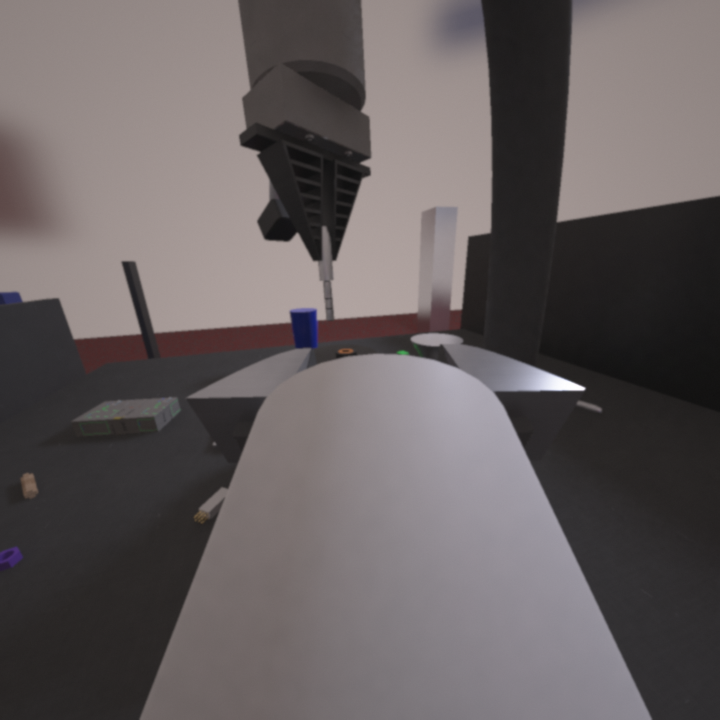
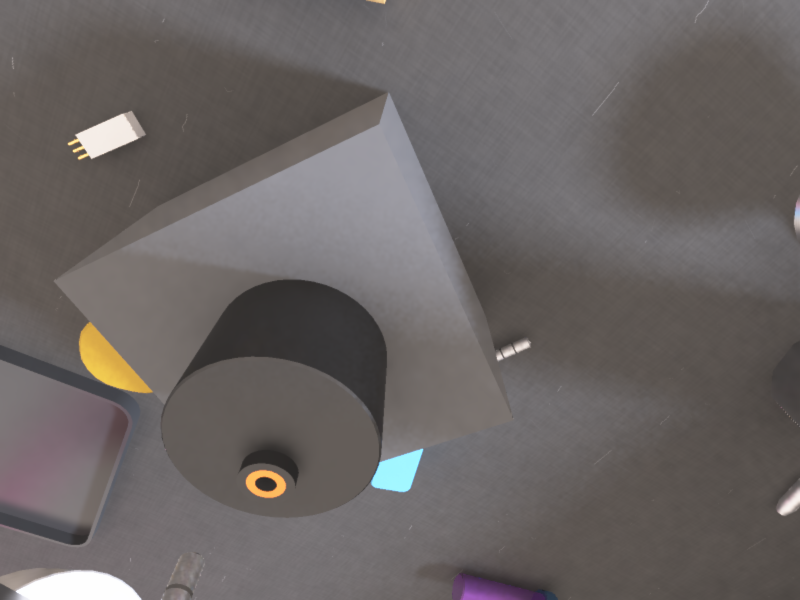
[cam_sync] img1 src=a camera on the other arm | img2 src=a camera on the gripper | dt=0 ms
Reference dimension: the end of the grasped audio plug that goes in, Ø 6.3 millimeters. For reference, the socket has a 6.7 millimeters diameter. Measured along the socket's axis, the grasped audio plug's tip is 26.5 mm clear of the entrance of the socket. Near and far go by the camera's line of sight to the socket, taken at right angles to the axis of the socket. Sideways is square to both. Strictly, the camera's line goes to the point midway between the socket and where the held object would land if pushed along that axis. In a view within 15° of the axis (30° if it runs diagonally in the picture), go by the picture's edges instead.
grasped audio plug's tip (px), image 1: (330, 320)
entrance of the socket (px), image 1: (345, 351)
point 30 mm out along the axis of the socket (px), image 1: (344, 314)
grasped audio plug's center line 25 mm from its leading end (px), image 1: (327, 287)
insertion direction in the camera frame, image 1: [0.03, 0.95, 0.32]
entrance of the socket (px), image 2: (265, 484)
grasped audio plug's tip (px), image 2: (193, 557)
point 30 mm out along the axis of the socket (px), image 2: (235, 582)
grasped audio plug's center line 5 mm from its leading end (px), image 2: (185, 576)
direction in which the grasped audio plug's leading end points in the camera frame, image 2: [0.00, -0.44, 0.90]
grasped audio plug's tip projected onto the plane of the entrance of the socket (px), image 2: (227, 473)
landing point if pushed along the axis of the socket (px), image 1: (332, 353)
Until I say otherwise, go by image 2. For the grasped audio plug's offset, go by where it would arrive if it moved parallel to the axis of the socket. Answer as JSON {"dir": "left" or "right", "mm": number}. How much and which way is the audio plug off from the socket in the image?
{"dir": "left", "mm": 11.8}
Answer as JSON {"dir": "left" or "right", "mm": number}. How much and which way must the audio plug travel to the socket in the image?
{"dir": "right", "mm": 11.8}
